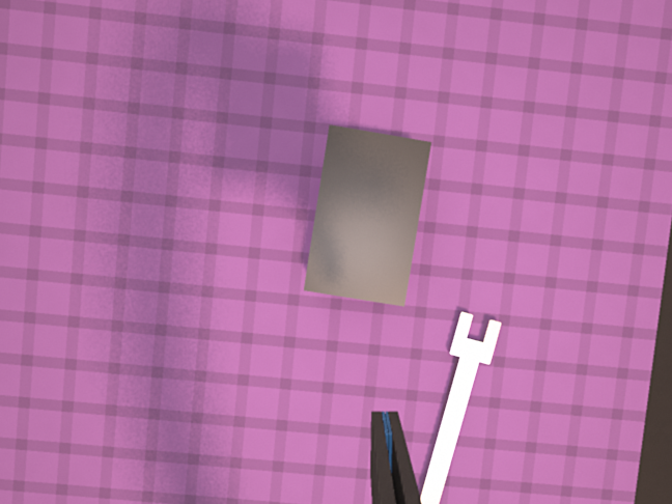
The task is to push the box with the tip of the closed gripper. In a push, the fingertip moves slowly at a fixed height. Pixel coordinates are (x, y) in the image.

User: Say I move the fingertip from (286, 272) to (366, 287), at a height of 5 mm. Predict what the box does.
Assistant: It slides, and turns counterclockwise by about 30° (seen from above).
